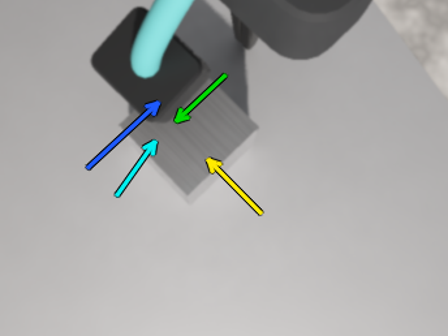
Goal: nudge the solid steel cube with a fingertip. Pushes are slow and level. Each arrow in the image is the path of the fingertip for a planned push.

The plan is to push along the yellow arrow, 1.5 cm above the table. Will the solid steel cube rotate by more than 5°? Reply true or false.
false
